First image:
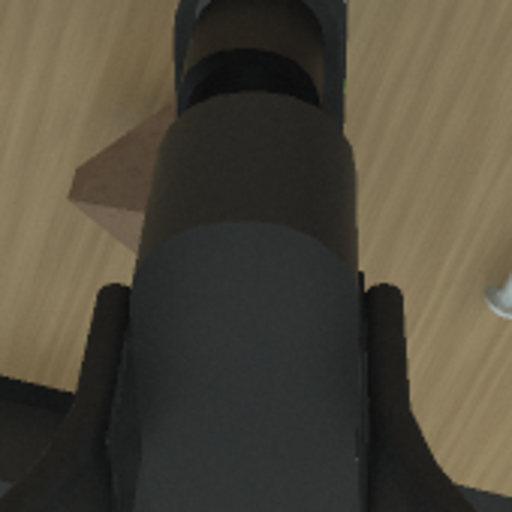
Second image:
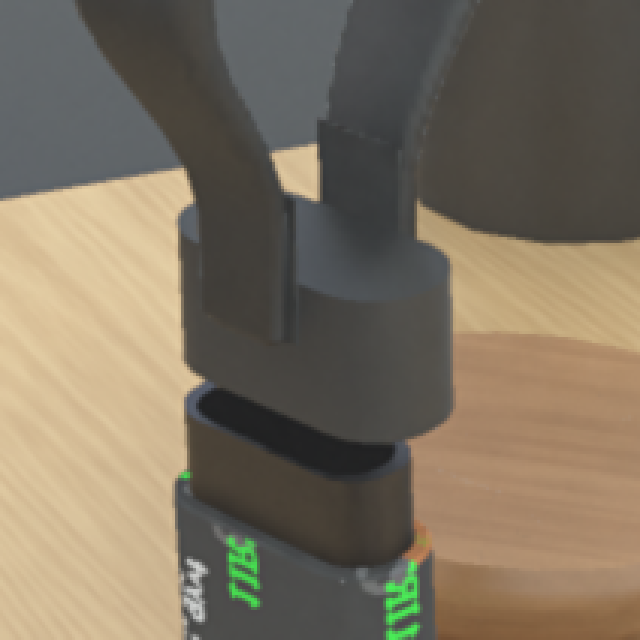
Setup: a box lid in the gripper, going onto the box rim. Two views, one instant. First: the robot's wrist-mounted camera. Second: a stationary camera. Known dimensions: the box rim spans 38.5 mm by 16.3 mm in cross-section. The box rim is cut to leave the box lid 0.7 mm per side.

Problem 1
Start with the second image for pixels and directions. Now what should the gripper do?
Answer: Shift the box lid 3.3 mm left and 1.1 mm away from the camera. Then guide it straight on.
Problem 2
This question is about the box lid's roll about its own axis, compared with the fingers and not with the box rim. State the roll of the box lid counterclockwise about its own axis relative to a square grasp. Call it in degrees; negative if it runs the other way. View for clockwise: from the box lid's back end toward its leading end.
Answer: 0
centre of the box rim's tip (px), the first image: (250, 190)
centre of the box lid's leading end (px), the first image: (258, 256)
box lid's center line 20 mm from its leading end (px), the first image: (249, 380)
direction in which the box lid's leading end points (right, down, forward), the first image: [0.00, -0.49, 0.87]
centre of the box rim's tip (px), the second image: (294, 426)
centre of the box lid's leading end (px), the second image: (315, 380)
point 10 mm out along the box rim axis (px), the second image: (291, 367)
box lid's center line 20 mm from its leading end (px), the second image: (311, 259)
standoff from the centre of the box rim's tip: 8.3 mm
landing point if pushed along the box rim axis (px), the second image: (317, 429)
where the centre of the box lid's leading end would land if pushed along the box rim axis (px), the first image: (263, 212)
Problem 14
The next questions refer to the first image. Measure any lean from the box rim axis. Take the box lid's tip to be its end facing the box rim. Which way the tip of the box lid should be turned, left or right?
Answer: It should be turned to the right.
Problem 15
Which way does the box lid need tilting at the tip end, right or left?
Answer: Right
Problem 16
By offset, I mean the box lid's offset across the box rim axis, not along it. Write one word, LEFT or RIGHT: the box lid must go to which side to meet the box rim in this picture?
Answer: LEFT
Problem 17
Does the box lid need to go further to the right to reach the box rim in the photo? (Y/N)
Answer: N
